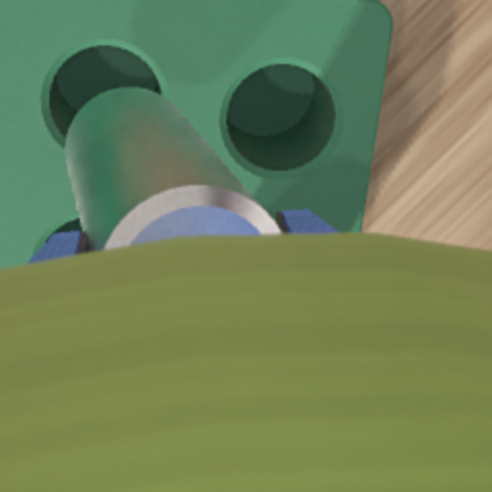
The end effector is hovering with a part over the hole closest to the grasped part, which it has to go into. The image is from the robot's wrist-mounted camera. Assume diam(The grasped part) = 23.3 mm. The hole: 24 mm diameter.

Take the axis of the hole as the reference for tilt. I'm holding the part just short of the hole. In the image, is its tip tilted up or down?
Down
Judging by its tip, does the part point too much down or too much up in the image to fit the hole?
down
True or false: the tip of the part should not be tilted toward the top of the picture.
False
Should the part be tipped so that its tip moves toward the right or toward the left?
Its tip should move toward the right.
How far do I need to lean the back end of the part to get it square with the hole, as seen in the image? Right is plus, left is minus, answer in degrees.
-5°
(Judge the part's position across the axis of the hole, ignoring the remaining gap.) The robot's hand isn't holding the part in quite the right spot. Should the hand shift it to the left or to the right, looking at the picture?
It should shift it to the left.
